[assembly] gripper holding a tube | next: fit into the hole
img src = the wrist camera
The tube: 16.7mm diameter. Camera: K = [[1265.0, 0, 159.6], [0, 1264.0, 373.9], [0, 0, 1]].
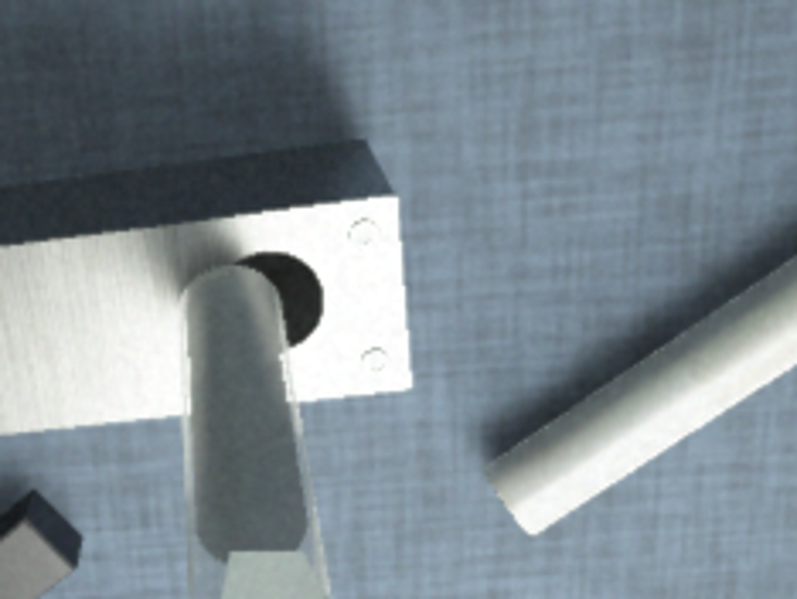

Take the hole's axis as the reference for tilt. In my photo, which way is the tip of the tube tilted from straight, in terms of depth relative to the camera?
Toward the camera
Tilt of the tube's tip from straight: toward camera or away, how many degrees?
Toward, 11°
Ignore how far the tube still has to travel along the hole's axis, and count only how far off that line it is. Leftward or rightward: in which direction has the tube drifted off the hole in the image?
Leftward
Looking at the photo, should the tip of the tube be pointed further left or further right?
It should be pointed further right.
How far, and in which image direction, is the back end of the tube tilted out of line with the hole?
2° to the right
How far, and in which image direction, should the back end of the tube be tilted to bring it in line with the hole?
2° to the left
